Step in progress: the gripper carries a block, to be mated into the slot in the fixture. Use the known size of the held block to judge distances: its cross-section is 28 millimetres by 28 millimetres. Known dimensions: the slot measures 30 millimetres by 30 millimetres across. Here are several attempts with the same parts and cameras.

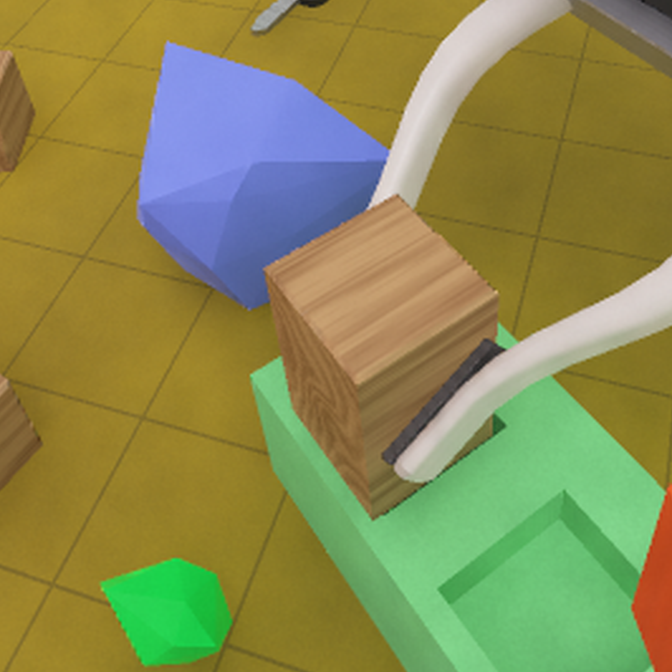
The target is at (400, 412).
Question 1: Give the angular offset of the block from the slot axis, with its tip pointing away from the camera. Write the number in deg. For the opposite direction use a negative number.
0.0

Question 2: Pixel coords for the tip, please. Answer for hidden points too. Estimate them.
(390, 424)

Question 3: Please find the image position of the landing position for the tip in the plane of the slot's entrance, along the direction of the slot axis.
(391, 430)

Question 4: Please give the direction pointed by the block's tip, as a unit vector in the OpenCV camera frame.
[0.06, 0.75, 0.65]

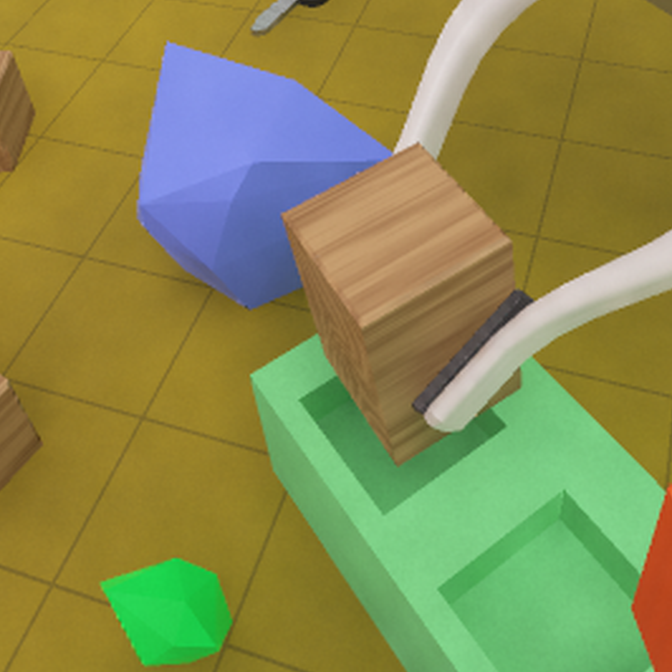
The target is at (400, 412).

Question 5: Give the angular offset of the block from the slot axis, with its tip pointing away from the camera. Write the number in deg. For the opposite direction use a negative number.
1.1

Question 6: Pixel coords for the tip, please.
(421, 373)

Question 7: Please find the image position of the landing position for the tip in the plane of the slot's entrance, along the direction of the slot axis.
(422, 399)

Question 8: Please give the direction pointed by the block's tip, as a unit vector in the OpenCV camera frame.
[0.15, 0.73, 0.66]

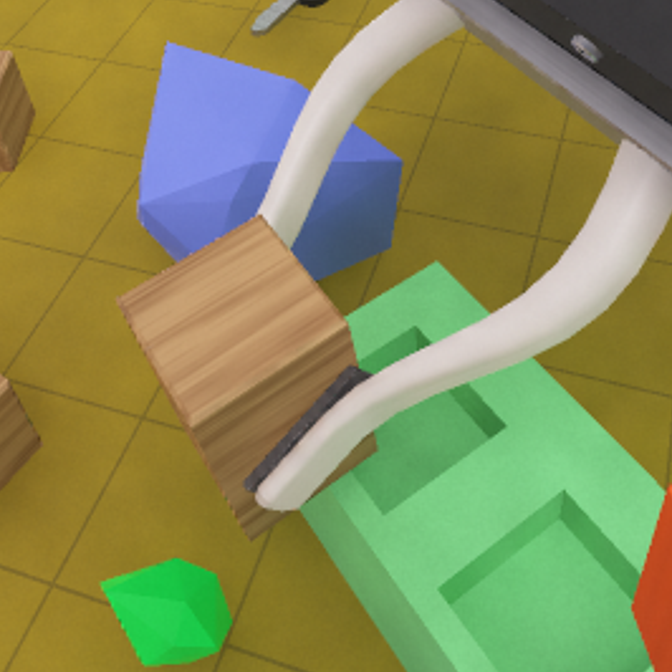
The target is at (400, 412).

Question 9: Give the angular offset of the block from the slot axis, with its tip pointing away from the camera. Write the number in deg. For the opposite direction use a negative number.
3.2

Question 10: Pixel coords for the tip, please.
(278, 439)

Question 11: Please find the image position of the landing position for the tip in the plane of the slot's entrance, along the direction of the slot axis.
(280, 449)

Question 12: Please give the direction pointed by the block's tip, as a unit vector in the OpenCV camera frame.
[0.11, 0.71, 0.70]

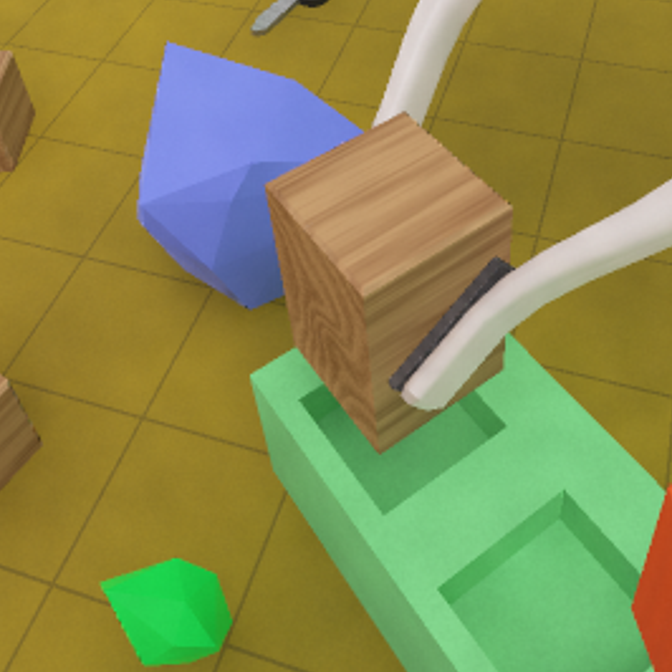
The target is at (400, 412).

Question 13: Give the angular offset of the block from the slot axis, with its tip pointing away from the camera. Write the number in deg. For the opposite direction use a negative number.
0.0

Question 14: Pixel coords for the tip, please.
(397, 359)

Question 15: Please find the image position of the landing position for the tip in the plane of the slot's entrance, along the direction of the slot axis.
(400, 412)

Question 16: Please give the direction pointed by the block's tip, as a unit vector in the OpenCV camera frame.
[0.06, 0.75, 0.65]

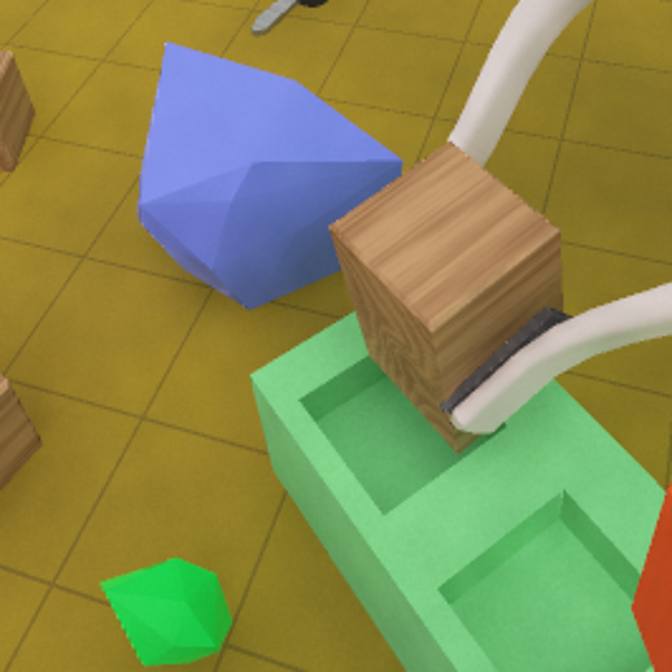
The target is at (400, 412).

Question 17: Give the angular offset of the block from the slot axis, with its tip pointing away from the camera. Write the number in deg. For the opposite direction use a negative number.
4.3

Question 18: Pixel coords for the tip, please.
(465, 361)

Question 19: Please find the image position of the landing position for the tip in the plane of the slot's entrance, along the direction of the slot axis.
(465, 376)

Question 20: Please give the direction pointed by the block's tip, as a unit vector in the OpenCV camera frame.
[0.16, 0.70, 0.70]

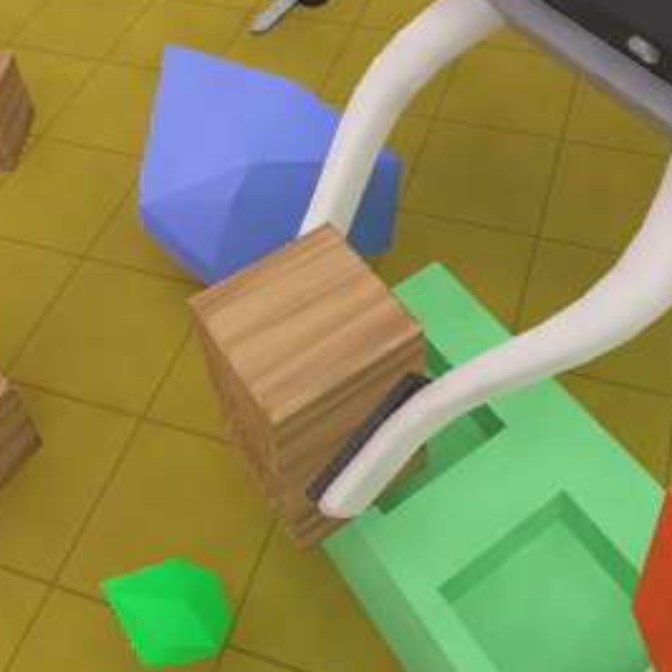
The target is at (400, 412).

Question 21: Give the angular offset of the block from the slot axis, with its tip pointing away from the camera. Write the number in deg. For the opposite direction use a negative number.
0.3

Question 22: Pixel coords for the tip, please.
(325, 453)

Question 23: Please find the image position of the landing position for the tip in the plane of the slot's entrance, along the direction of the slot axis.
(326, 457)

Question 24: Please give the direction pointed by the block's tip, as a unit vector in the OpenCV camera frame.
[0.05, 0.75, 0.66]

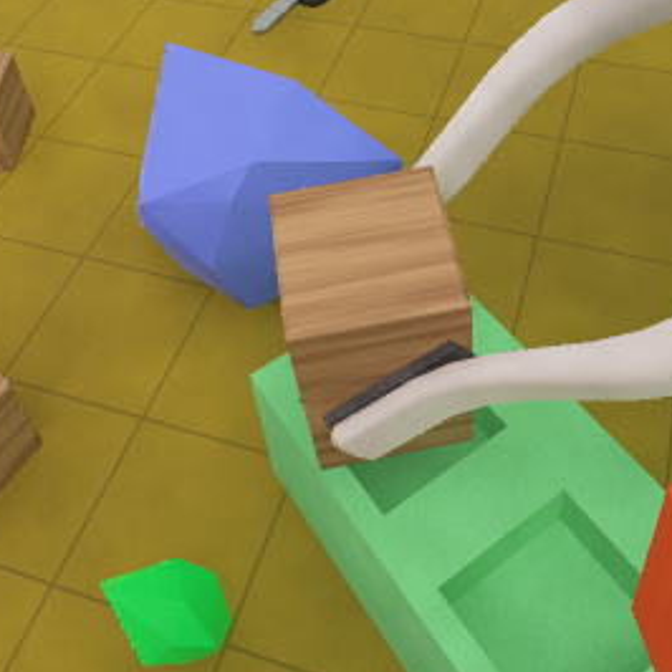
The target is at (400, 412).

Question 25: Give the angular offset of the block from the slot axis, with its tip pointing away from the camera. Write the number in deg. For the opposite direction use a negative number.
3.8

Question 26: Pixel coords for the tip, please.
(384, 387)

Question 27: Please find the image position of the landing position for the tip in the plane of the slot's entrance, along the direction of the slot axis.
(387, 422)

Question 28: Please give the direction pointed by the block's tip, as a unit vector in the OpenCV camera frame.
[0.08, 0.71, 0.70]

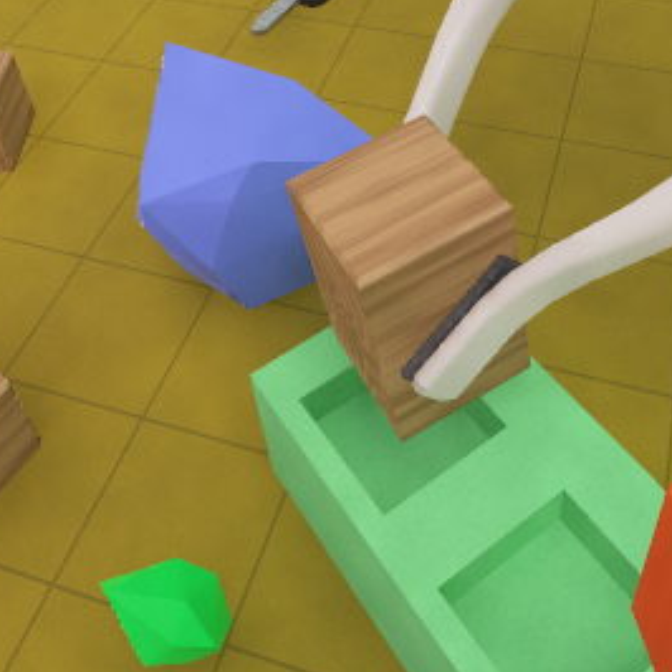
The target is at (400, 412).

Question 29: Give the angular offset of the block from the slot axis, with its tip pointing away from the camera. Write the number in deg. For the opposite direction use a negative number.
-1.2

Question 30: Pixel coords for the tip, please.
(430, 353)

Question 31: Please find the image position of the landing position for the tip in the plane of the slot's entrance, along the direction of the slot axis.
(431, 390)

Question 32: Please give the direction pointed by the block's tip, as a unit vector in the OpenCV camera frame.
[0.17, 0.76, 0.63]
